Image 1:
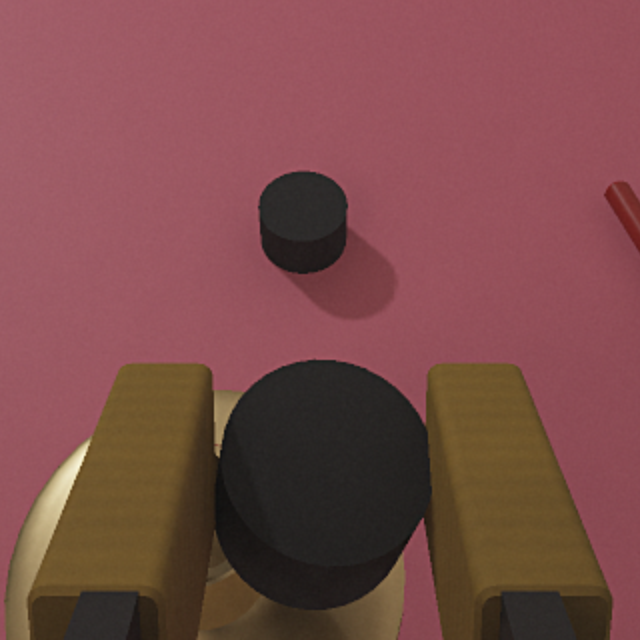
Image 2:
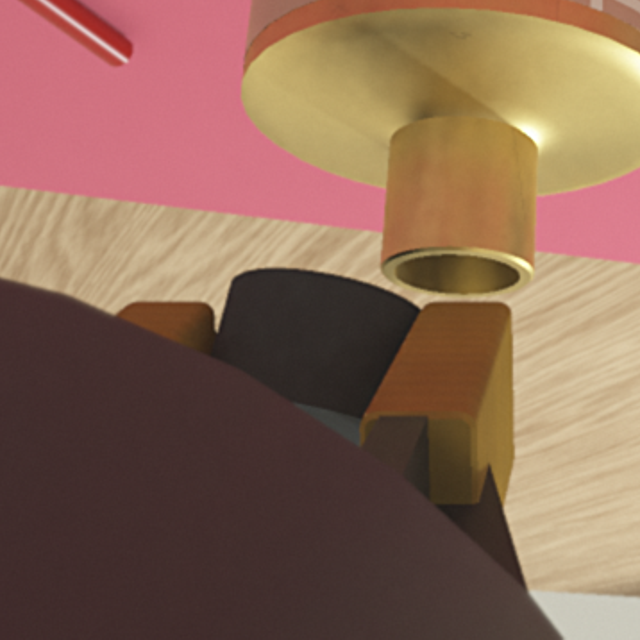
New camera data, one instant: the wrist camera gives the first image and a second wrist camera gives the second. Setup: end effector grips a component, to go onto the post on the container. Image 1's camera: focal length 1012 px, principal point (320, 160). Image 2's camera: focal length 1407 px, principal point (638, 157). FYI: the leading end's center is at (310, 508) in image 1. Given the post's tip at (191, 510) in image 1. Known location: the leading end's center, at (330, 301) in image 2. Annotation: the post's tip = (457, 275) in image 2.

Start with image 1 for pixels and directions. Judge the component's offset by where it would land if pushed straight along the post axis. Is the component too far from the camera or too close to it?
Too close to the camera, by 4 mm.

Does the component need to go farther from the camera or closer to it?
Farther from the camera, by 4 mm.

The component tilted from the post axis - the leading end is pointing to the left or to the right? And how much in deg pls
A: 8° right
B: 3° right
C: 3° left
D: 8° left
D

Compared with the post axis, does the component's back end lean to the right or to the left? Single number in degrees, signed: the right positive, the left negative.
8

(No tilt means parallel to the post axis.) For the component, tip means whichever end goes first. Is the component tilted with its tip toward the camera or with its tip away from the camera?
It's tilted 2° with its tip away from the camera.
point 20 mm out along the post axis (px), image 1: (173, 435)
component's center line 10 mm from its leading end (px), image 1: (323, 472)
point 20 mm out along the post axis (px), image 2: (448, 448)
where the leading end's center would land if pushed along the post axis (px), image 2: (333, 272)
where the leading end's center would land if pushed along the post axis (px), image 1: (311, 519)
